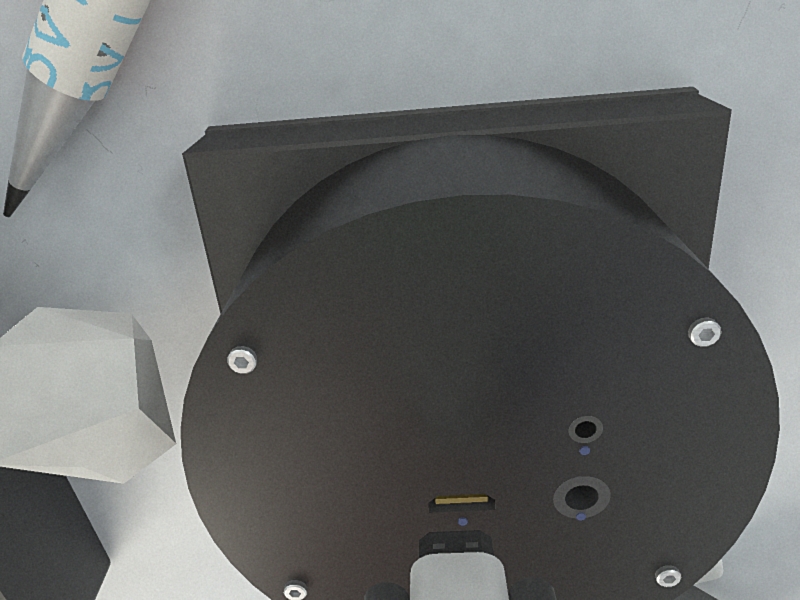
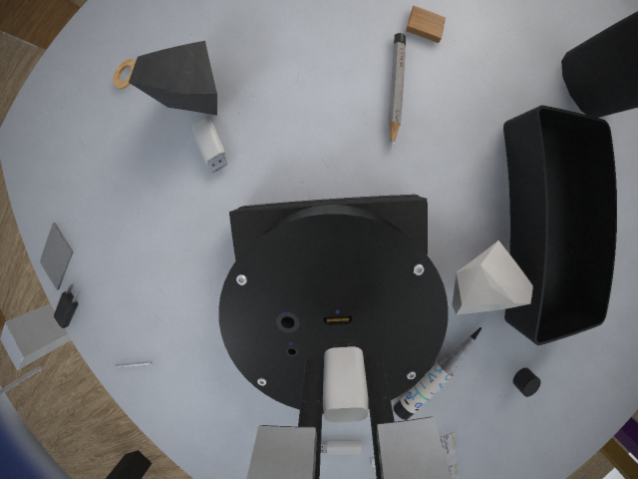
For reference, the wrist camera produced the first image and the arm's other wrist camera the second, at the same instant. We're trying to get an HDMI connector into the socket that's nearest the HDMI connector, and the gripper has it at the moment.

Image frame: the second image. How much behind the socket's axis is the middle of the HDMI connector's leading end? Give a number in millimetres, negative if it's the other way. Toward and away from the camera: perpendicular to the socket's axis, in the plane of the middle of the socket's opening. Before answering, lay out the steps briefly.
The second image: tip at (342, 342), socket at (338, 320)
The first image: tip at (455, 539), socket at (461, 503)
Let g be the gap along the axis, d the offset away from the second image's camera, and s the offset to the right in the second image
s ≈ 2.0 mm
In the second image it looks 10.1 mm out along the axis: 0.48 g + 0.88 d - 0.01 s = 10.1
In the first image it looks 6.7 mm out along the axis: 0.71 g - 0.71 d - 0.03 s = 6.7
Solving: g = 13.6 mm, d = 4.1 mm
Answer: 4.1

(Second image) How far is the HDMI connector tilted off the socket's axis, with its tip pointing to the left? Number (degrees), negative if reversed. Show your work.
Tip at (342, 342)
30 mm back along its center line: (345, 390)
If it were straight, that would be at (344, 384)
The difference has a component of 0.5 px to the right
At about 2.64 px/mm, that's 0.5 / 2.64 = 0.2 mm
Its tail end leans asin(0.2 / 30) = 0° that way
Answer: 0

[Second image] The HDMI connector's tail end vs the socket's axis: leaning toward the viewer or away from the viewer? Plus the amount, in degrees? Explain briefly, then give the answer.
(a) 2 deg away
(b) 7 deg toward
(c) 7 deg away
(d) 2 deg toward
Tip at (342, 342)
30 mm back along its center line: (345, 390)
If it were straight, that would be at (344, 384)
The difference has a component of 7.2 px away from the viewer
At about 1.87 px/mm, that's 7.2 / 1.87 = 3.9 mm
Its tail end leans asin(3.9 / 30) = 7° that way, so its tip points toward the viewer
Answer: c

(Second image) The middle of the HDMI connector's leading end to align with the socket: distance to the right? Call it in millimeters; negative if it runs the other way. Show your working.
Tip at (342, 342), socket at (338, 320)
Gap along the axis ≈ 13.6 mm
Pushed straight in, it lands at (342, 327)
Its miss has a component of 4.0 px to the right
Scale that way ≈ 1.98 px/mm
Offset = 4.0 / 1.98 = 2.0 mm
Answer: -2.0

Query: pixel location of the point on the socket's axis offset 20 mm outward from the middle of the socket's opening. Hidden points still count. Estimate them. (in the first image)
(468, 581)

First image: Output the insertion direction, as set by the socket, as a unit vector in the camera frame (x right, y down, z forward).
[0.02, -0.46, 0.89]

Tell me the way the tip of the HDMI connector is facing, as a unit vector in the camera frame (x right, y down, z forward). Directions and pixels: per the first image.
[0.04, -0.34, 0.94]

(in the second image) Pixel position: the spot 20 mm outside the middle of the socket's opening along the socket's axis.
(338, 342)

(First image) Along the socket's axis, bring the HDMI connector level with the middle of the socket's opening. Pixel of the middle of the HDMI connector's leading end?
(451, 489)
